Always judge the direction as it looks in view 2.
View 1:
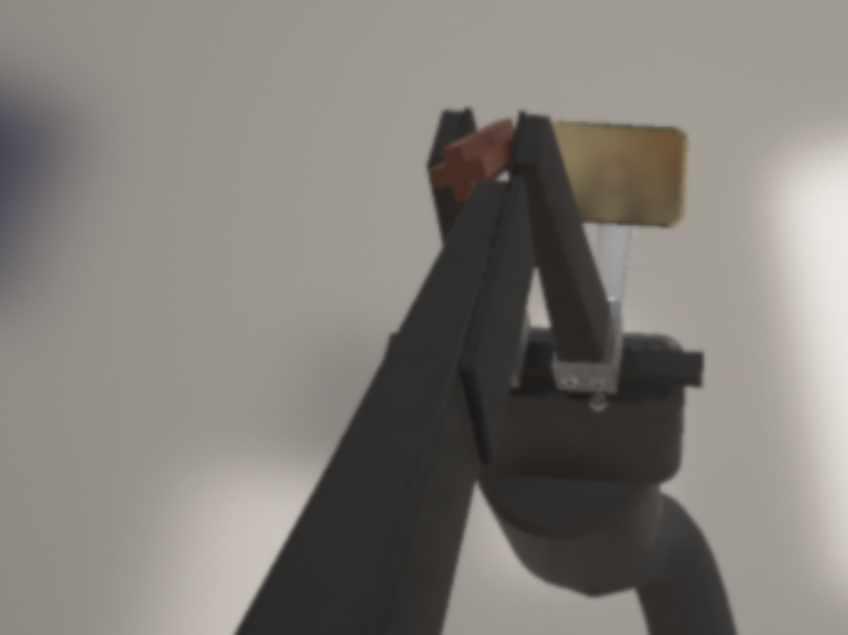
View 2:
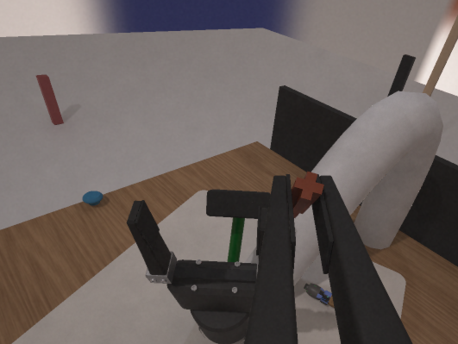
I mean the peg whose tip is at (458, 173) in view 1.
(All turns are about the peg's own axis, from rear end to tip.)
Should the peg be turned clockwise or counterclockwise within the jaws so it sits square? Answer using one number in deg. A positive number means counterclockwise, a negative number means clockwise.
16

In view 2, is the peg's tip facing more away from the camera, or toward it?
Away

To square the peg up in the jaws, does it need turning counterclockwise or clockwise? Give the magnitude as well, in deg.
Counterclockwise, 16 deg
